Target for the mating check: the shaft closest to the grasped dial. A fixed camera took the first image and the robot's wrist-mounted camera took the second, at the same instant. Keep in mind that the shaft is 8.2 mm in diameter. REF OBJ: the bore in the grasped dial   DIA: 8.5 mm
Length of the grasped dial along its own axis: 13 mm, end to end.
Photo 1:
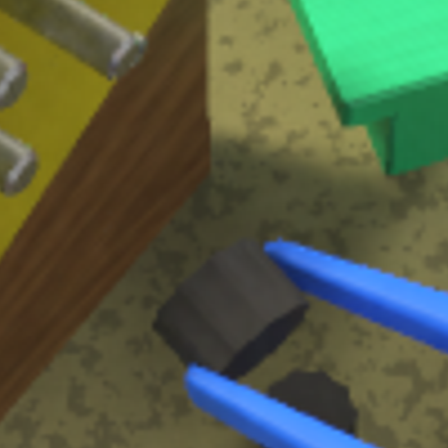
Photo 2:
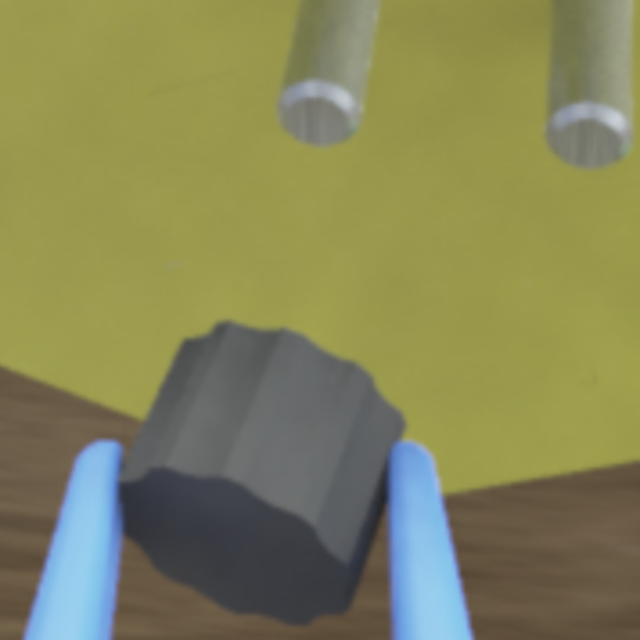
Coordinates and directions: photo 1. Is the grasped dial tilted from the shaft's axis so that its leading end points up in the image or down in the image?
up
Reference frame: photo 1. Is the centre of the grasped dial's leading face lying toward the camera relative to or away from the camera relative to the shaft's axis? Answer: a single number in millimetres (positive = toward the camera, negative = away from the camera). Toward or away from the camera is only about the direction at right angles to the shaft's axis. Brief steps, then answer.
Photo 1: leading end at (202, 282), shaft at (26, 177)
Photo 2: leading end at (290, 401), shaft at (317, 121)
Let g be the gap along the axis, d the offset away from photo 1's camera, and s the offset downward in photo 1
s ≈ -1.3 mm
In photo 1 it looks 30.9 mm out along the axis: 0.94 g + 0.34 d = 30.9
In photo 2 it looks 2.1 mm across the axis (right is positive): 0.51 d - 0.86 s = 2.1
Solving: g = 32.2 mm, d = 1.9 mm
=> -1.9
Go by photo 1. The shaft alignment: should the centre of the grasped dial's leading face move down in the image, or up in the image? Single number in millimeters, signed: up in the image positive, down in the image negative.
-1.3
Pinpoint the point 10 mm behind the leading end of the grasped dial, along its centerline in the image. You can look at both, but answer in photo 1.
(246, 331)
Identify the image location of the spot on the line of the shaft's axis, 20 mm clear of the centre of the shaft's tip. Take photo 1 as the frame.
(130, 245)
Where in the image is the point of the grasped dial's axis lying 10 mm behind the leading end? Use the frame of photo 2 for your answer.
(246, 510)
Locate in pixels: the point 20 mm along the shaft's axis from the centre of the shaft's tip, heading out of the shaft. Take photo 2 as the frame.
(287, 276)
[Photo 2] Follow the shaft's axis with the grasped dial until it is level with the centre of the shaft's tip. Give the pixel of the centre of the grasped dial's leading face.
(337, 134)
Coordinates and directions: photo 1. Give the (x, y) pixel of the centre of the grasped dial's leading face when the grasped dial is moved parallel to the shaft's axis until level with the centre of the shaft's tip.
(34, 172)
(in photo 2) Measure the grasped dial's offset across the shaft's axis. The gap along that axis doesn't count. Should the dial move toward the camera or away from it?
toward
